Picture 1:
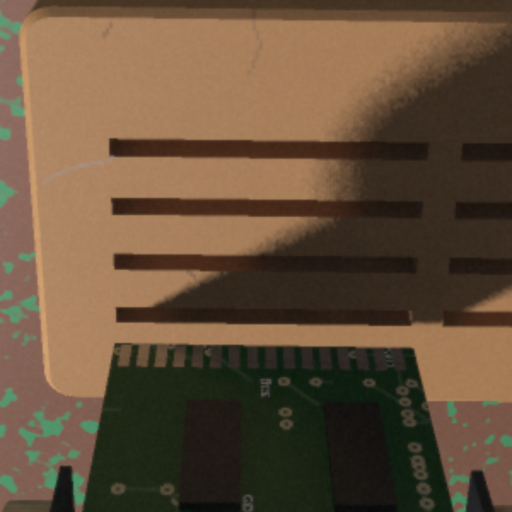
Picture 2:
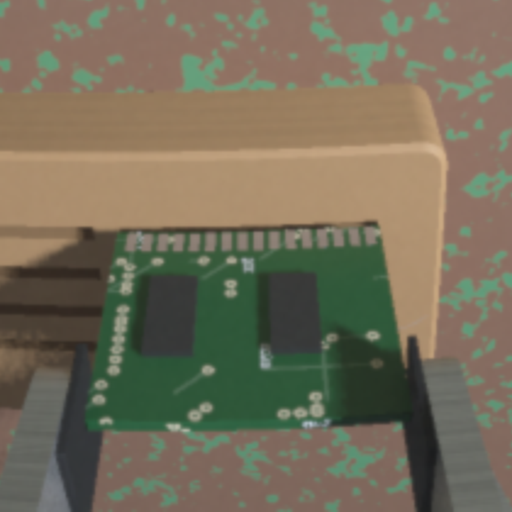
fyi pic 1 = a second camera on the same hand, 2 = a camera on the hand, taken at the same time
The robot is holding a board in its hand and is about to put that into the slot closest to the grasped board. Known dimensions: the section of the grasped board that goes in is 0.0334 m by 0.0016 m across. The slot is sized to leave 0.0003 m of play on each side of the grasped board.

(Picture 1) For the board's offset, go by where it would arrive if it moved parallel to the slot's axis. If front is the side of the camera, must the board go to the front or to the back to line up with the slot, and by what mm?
To the front, 2.0 mm.
